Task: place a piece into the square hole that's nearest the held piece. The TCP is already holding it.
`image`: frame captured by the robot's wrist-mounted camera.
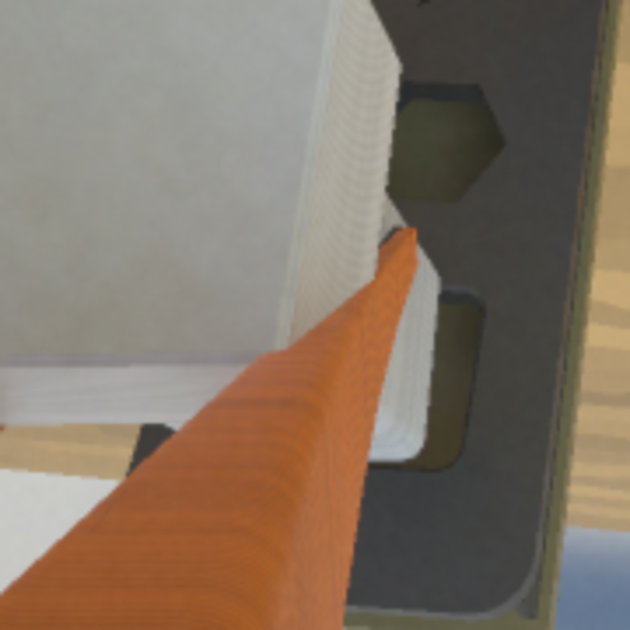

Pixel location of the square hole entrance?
(382, 370)
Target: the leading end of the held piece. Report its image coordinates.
(337, 361)
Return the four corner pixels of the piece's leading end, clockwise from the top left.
(262, 274), (436, 272), (418, 454), (230, 456)
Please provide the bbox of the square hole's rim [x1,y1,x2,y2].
[271, 281, 485, 468]
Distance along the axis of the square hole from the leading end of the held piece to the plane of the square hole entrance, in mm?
30.3 mm
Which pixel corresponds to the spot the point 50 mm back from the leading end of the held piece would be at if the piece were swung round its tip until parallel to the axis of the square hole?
(236, 231)
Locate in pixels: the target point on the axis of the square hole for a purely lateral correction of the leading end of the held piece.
(342, 312)
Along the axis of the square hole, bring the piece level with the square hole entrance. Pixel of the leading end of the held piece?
(378, 414)
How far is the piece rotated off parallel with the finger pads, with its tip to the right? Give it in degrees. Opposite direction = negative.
2
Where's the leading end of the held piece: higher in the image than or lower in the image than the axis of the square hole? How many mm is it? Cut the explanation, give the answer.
Lower, 8.4 mm
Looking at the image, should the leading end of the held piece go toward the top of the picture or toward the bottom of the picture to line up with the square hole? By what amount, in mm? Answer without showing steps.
Up, 8.4 mm
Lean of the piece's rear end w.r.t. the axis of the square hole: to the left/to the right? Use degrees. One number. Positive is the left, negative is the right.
1
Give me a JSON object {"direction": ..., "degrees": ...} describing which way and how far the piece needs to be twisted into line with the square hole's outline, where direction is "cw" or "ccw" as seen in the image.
{"direction": "cw", "degrees": 4}
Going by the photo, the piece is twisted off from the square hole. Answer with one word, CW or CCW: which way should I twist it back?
CW
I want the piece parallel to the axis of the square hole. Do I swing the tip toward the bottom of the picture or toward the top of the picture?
Down
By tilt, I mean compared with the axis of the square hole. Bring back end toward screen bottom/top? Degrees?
Toward screen top, 4°
